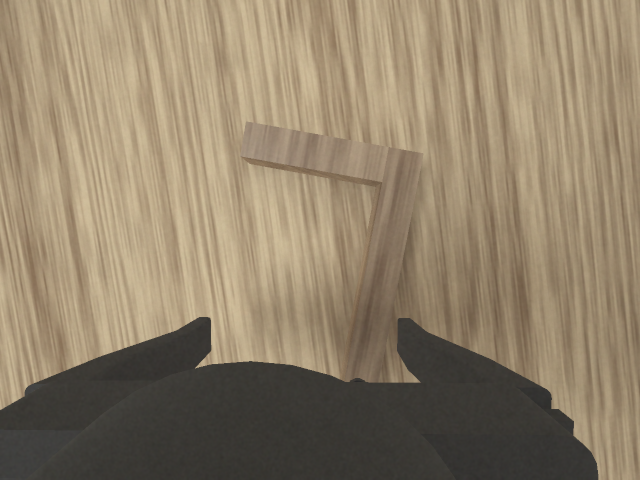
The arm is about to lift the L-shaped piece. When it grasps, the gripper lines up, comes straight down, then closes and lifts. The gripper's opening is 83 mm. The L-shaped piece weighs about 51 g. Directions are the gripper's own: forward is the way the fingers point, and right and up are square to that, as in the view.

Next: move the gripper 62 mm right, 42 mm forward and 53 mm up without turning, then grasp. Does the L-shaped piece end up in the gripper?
Yes.
